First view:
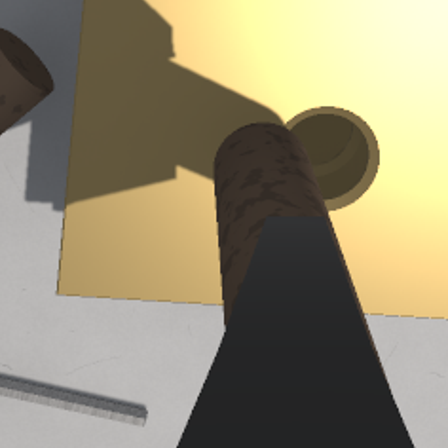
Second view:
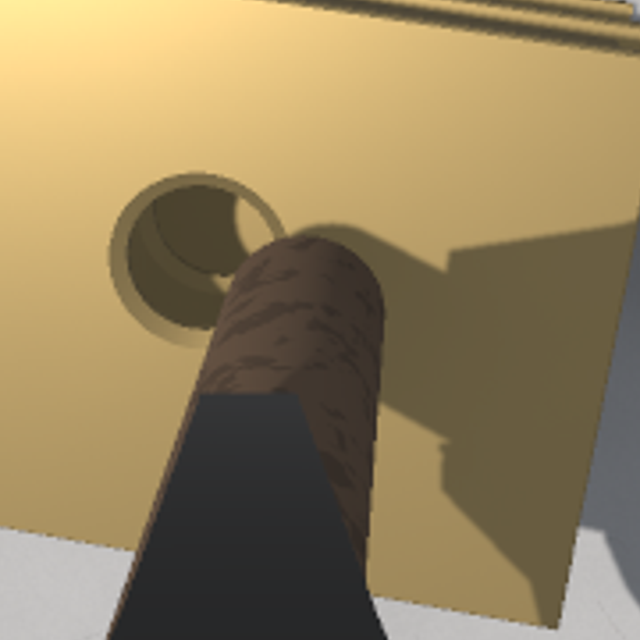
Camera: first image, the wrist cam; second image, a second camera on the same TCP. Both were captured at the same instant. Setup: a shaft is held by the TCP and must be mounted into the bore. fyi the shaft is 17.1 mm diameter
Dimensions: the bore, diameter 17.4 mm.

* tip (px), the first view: (261, 168)
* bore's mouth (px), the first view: (324, 159)
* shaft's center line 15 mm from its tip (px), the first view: (268, 202)
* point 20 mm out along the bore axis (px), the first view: (342, 203)
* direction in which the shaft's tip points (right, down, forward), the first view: [-0.11, -0.20, 0.97]
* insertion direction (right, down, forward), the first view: [-0.11, -0.20, 0.97]
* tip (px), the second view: (305, 311)
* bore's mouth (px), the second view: (200, 262)
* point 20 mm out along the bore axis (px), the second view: (171, 330)
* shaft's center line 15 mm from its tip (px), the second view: (293, 368)
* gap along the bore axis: 8.2 mm
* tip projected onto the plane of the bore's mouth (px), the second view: (311, 284)
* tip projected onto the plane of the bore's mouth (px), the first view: (258, 151)

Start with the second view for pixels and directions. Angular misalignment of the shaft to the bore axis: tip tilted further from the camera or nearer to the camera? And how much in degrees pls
0°
